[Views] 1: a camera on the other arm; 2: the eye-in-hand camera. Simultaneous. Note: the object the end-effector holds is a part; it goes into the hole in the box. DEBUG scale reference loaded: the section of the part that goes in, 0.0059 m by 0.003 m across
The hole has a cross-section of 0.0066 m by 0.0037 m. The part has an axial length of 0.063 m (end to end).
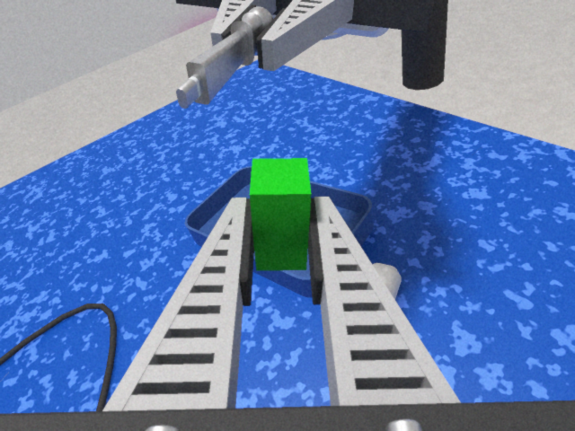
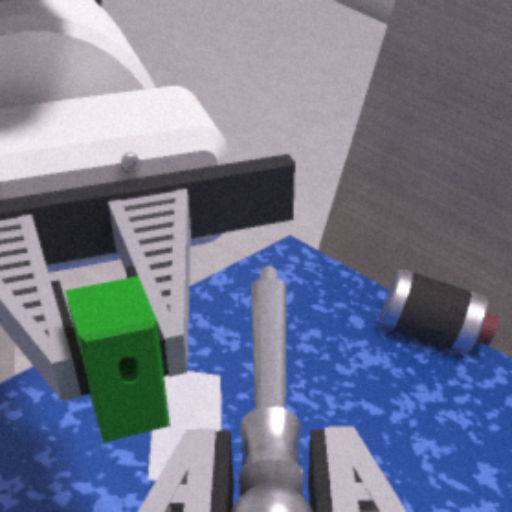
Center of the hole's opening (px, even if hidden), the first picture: (278, 185)
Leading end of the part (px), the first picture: (182, 98)
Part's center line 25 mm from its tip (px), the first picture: (222, 62)
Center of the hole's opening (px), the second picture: (129, 370)
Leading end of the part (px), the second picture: (268, 280)
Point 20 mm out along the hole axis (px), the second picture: (153, 440)
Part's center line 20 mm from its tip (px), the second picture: (269, 351)
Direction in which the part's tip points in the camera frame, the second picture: [-0.02, -0.71, 0.71]
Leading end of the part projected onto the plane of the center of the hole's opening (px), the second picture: (250, 250)
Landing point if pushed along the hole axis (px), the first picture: (174, 117)
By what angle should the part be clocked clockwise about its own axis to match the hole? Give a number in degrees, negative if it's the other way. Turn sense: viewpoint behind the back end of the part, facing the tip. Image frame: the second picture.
0.6
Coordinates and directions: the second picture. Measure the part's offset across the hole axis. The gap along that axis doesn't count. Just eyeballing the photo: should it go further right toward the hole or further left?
It should go further left.
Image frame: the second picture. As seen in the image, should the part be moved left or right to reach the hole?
Left
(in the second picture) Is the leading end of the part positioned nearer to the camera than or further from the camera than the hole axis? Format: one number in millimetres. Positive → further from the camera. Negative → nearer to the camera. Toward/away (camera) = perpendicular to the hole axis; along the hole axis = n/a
-14
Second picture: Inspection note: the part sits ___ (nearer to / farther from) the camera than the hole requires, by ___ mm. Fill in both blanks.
Nearer to, 14 mm
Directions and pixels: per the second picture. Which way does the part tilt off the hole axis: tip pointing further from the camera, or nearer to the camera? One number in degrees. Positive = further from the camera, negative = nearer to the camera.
7.4
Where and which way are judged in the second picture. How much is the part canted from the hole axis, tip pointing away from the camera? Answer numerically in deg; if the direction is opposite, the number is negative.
7.4
